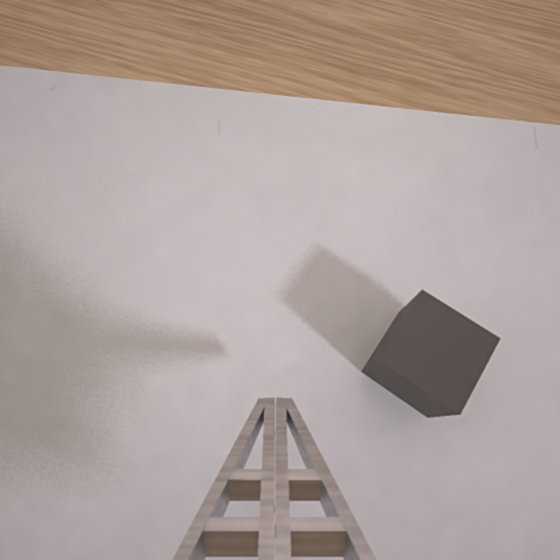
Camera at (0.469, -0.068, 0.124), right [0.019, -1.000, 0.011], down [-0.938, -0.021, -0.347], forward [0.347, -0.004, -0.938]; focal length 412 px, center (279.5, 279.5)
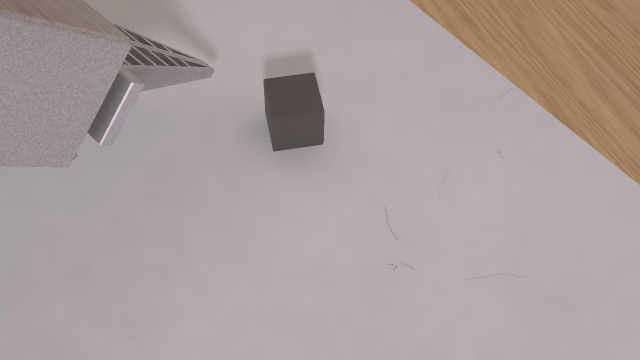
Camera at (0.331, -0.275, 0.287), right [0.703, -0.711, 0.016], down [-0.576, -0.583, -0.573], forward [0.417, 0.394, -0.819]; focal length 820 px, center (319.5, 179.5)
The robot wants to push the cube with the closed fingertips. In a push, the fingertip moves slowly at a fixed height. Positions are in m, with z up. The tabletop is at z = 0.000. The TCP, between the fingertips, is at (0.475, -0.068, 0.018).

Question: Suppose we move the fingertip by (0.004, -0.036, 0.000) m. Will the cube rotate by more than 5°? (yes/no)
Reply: yes

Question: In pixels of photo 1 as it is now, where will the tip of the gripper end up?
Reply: (416, 388)

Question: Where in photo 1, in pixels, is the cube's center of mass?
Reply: (425, 356)

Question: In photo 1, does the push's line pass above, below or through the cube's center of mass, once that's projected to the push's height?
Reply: Below it

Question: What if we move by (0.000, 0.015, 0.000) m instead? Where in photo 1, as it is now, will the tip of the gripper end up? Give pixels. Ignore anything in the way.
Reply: (213, 402)
